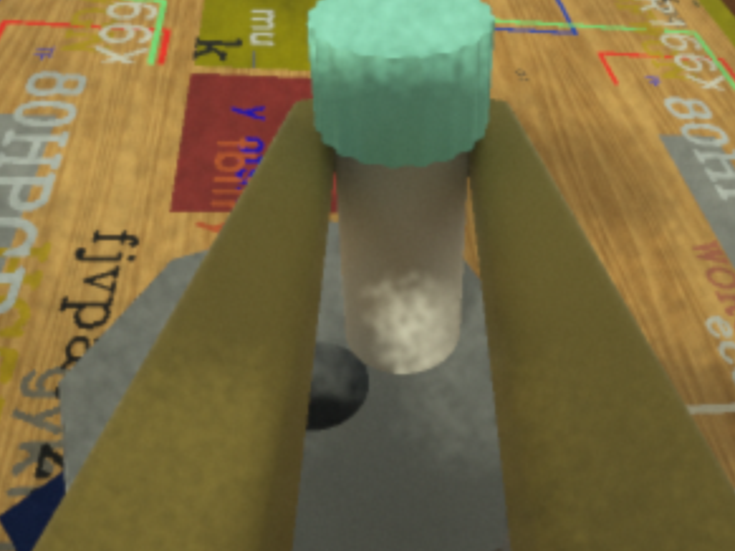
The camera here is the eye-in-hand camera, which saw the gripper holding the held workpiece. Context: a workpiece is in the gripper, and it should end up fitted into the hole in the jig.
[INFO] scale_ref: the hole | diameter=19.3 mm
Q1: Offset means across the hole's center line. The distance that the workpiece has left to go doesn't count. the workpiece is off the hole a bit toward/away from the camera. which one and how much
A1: toward, 8.1 mm
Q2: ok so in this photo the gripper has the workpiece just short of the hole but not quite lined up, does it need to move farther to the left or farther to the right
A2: farther to the left
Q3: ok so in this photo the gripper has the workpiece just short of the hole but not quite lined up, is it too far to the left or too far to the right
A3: too far to the right
